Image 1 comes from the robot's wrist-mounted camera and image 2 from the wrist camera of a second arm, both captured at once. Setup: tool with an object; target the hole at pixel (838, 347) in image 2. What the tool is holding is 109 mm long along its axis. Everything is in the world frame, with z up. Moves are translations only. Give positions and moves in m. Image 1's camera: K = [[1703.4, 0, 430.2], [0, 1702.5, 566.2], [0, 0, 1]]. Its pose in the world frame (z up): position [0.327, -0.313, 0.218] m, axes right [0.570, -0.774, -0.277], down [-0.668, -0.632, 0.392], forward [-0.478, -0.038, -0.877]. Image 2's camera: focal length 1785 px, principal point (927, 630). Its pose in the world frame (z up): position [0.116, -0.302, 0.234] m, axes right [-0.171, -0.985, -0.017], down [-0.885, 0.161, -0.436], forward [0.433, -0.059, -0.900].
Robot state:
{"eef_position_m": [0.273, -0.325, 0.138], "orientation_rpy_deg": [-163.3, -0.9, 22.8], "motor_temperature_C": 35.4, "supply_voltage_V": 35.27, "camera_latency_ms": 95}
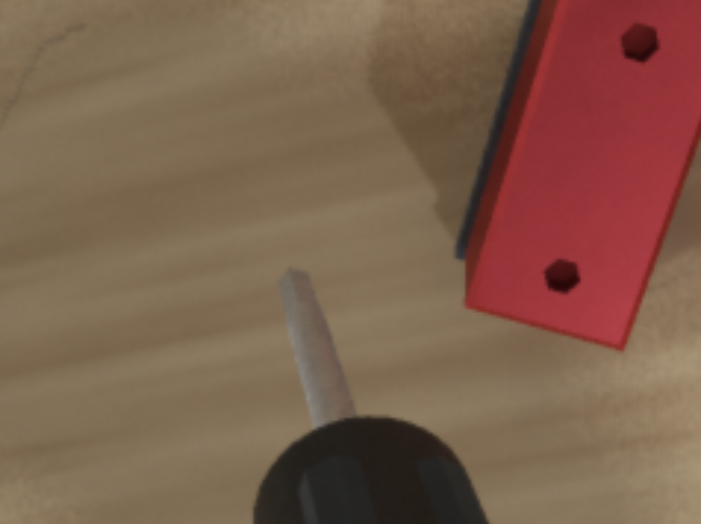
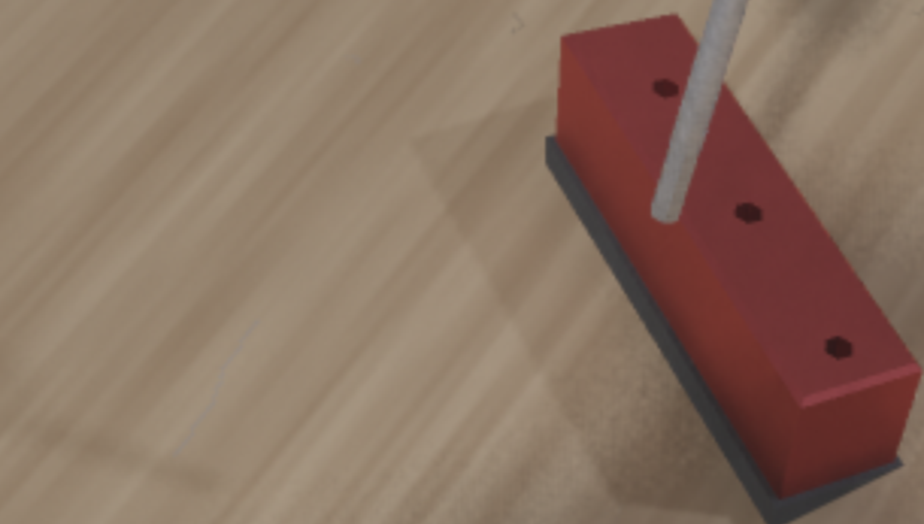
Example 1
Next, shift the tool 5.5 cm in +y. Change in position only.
[0.000, 0.055, 0.000]
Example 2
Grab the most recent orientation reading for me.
[-163.3, -0.9, 22.8]
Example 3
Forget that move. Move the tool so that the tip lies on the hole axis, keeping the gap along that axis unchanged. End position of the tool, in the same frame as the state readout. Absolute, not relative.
[0.281, -0.353, 0.130]
